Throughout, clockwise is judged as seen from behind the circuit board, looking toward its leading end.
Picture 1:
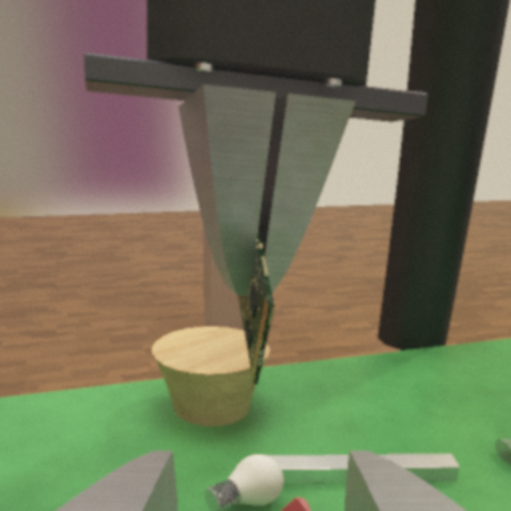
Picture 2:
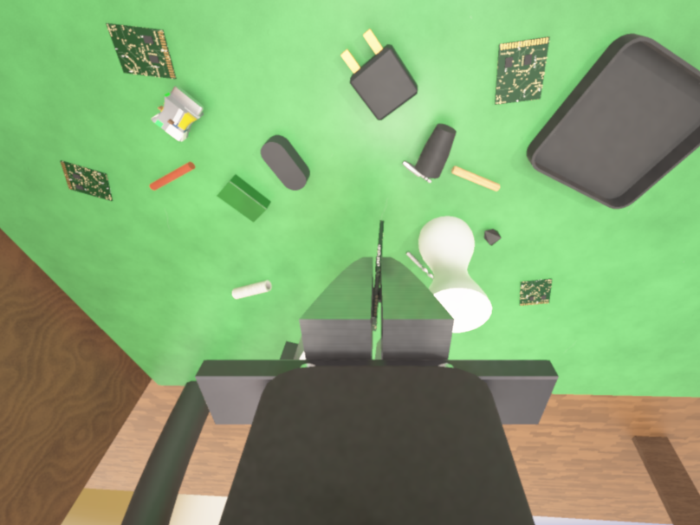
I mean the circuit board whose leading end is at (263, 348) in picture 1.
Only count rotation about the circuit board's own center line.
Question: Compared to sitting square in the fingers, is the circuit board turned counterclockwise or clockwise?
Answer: clockwise
